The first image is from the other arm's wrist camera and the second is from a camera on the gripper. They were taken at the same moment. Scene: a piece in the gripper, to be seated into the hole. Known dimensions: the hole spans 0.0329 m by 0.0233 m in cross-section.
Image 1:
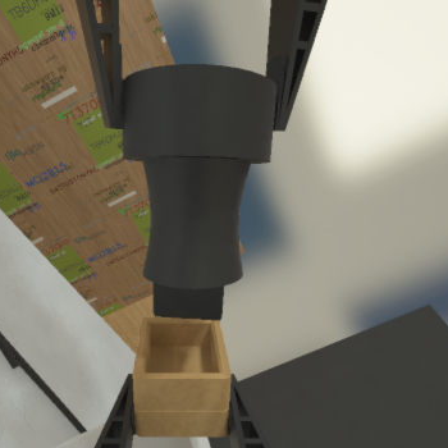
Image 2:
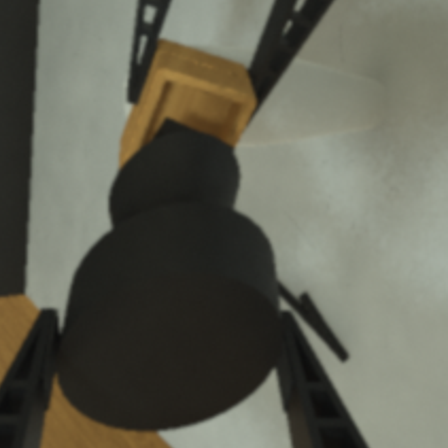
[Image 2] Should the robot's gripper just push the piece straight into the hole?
Not yet. Swing the piece's tail end 4° right and 7° toward the camera, pivoting on its tip. Twist it 8° counterclockwise, as seen from its tail end. Move the piece 4 mm right. Then guide it straight in.
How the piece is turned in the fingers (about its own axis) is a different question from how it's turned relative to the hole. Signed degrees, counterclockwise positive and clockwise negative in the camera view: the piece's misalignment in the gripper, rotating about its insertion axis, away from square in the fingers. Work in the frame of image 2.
-26°
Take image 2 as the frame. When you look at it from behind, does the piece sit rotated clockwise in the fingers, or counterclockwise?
clockwise
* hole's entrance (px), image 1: [181, 343]
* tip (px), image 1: [191, 304]
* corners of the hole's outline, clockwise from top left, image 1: [149, 320], [211, 320], [219, 370], [143, 370]
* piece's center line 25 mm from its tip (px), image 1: [194, 228]
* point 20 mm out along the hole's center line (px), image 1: [181, 289]
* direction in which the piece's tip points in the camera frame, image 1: [-0.02, 0.95, 0.30]
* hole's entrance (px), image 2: [184, 142]
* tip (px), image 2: [173, 167]
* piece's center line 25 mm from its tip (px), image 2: [171, 231]
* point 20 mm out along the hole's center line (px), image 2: [188, 179]
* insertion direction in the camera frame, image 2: [-0.02, -0.56, 0.83]
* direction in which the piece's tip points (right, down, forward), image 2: [0.05, -0.65, 0.76]
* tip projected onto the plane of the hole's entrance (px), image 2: [172, 142]
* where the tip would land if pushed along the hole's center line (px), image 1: [191, 341]
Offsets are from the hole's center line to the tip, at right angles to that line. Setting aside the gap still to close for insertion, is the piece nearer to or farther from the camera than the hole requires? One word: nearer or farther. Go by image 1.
farther
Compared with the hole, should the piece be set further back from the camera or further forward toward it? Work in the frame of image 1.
Further forward
